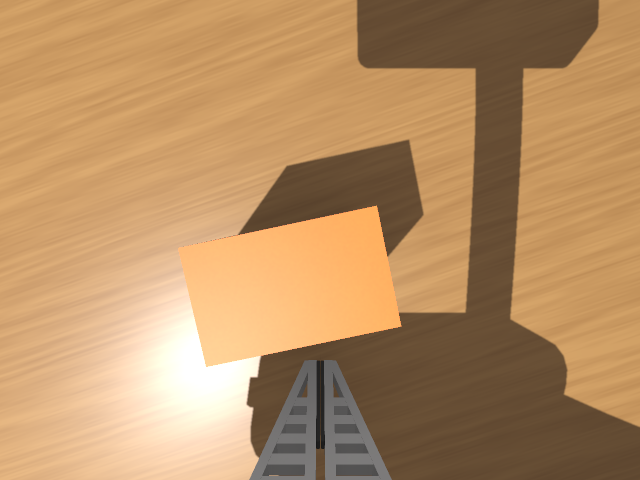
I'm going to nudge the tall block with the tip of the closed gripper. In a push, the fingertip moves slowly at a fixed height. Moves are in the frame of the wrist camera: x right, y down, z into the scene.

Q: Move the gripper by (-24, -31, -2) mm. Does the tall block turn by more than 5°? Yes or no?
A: Yes
